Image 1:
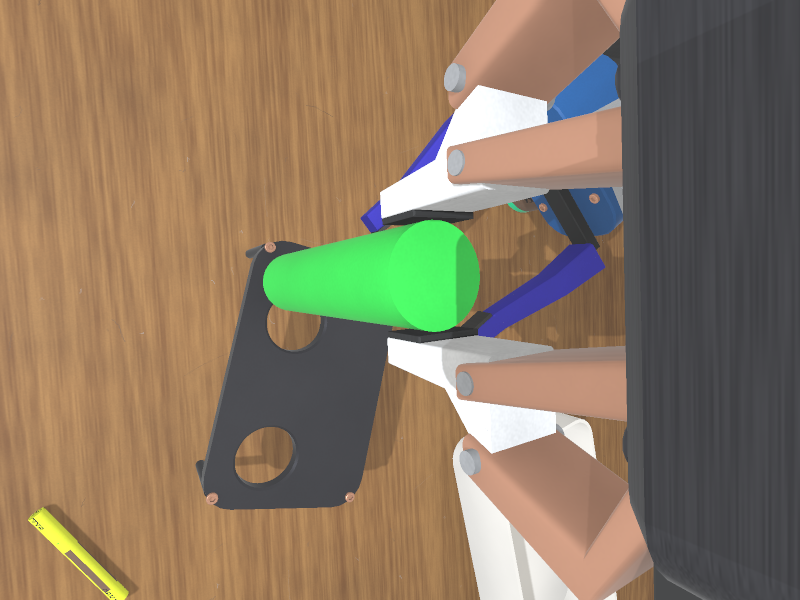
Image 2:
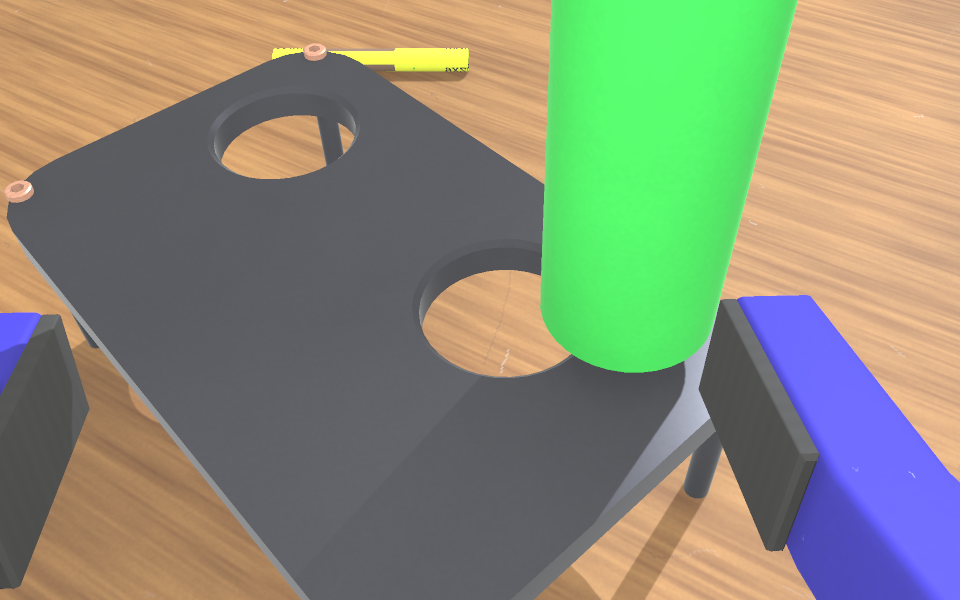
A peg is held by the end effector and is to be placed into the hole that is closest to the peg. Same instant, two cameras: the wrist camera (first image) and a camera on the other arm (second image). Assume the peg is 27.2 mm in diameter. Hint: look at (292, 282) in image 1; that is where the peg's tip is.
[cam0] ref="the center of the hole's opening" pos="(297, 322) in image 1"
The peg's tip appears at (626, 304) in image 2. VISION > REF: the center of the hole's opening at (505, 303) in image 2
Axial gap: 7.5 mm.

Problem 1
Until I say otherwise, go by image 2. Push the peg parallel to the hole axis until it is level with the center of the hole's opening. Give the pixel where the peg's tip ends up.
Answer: (621, 334)

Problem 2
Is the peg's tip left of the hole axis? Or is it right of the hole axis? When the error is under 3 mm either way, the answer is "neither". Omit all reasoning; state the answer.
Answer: Right

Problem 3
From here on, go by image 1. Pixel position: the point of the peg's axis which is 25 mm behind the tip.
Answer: (309, 281)

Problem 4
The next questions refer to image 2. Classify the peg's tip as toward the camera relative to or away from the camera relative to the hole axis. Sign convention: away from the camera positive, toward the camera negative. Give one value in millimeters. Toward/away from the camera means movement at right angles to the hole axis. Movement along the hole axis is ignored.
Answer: -5.0

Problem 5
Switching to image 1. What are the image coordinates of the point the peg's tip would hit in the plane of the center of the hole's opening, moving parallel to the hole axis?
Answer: (287, 282)

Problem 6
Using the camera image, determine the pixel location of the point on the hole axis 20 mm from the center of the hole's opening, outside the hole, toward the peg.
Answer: (310, 325)

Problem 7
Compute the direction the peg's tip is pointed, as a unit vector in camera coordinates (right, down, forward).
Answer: [-0.51, -0.03, 0.86]

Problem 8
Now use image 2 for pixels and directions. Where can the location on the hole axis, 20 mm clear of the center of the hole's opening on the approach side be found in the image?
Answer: (504, 216)

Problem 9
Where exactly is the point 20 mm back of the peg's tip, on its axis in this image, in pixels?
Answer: (640, 208)

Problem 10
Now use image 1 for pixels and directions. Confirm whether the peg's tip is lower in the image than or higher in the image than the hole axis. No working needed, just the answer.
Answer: Higher

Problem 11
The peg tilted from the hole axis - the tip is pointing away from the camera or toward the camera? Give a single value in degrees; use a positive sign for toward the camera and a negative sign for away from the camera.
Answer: 0

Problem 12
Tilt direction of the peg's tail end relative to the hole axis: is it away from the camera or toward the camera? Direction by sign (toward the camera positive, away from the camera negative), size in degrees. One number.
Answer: 0
